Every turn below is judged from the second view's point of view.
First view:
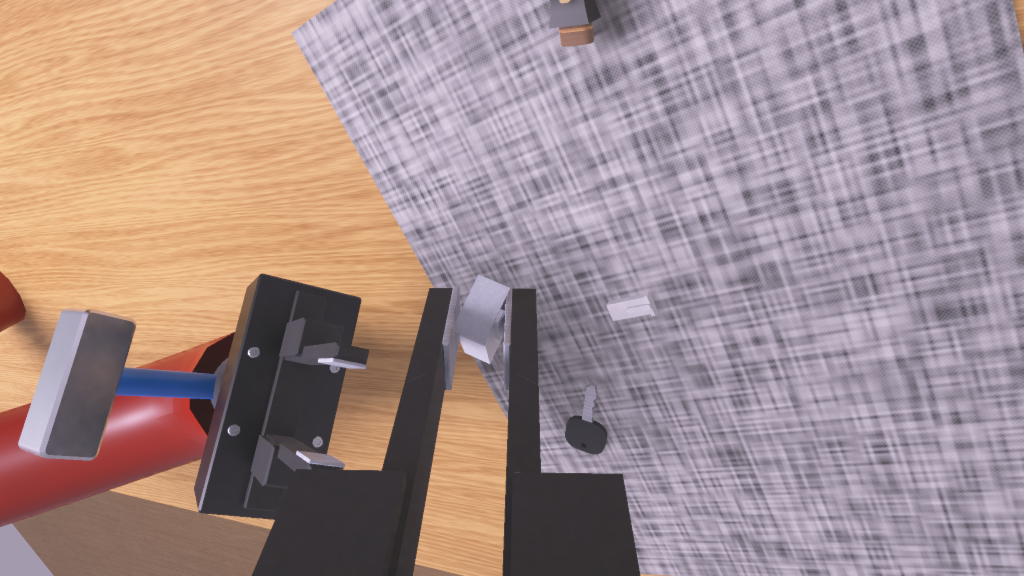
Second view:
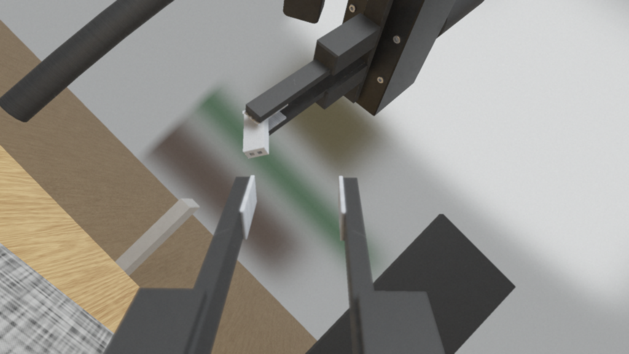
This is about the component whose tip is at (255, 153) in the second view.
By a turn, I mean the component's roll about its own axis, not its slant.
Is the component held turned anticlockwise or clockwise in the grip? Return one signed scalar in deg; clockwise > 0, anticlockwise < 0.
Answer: -24

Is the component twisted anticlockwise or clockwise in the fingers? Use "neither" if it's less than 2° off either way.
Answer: anticlockwise
